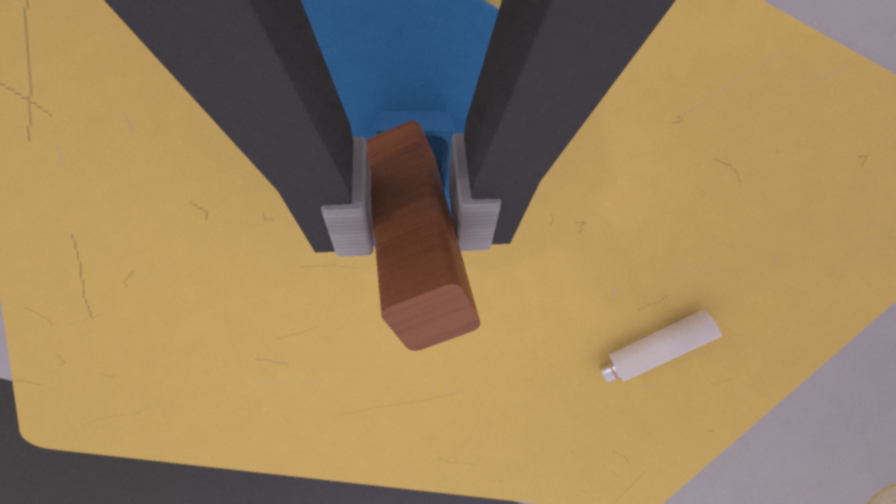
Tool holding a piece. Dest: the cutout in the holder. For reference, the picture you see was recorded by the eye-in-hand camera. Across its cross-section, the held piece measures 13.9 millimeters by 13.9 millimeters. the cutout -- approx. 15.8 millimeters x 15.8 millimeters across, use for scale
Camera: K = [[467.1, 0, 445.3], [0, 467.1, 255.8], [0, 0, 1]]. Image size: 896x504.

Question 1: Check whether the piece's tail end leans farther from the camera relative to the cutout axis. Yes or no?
Yes
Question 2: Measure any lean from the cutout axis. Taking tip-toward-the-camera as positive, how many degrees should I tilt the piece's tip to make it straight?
-10 degrees
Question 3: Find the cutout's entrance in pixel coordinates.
(415, 166)
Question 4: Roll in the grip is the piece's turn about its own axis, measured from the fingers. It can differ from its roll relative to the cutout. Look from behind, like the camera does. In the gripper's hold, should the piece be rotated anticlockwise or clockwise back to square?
It should be rotated clockwise by 21 degrees.
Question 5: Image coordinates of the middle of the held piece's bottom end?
(401, 152)
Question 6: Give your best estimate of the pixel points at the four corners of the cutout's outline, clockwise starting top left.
(382, 136), (447, 136), (445, 194), (385, 195)
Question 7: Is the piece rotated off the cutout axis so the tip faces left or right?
Left
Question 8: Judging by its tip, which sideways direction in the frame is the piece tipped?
Left
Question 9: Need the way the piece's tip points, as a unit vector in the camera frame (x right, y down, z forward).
[-0.17, -0.69, 0.70]
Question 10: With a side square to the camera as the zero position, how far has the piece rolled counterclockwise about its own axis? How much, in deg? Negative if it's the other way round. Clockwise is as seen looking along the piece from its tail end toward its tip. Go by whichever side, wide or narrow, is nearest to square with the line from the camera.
+15
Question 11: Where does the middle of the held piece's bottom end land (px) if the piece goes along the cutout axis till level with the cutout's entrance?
(401, 150)
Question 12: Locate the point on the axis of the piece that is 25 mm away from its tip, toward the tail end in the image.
(413, 217)
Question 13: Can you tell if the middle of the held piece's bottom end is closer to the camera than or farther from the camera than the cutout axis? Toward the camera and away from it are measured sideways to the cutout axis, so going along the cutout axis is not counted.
Closer
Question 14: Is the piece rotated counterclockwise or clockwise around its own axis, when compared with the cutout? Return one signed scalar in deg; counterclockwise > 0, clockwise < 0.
+24
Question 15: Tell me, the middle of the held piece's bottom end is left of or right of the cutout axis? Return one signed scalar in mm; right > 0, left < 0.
-3
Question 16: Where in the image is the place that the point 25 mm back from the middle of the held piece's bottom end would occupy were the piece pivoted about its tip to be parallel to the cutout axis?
(404, 200)
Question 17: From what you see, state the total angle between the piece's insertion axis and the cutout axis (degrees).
11
